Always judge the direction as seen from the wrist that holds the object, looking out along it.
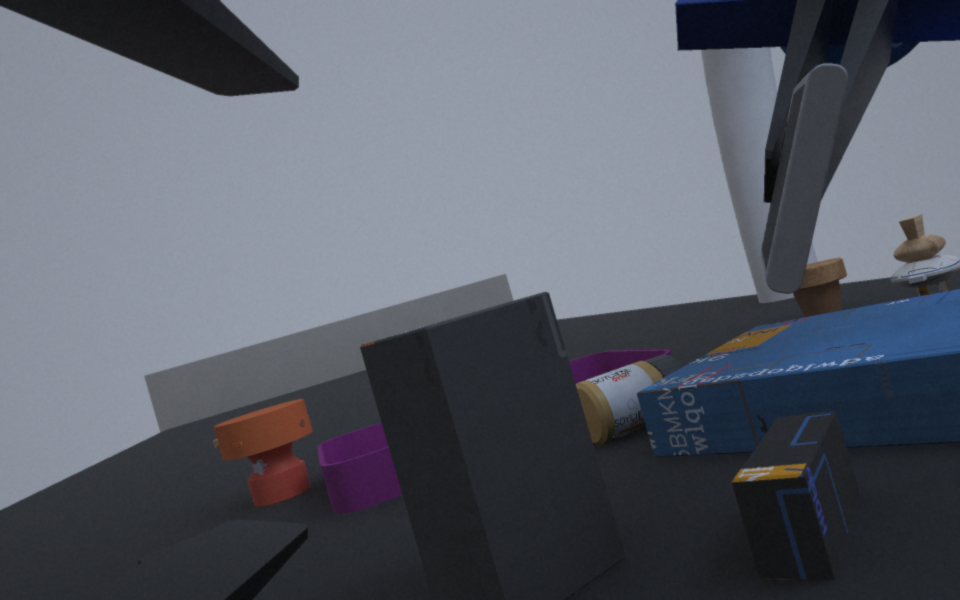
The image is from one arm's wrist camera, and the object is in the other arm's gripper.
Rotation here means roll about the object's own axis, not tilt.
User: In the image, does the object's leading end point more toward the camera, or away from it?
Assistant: Toward

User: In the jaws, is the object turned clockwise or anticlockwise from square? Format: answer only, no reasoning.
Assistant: Anticlockwise

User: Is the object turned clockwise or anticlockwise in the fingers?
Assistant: Anticlockwise
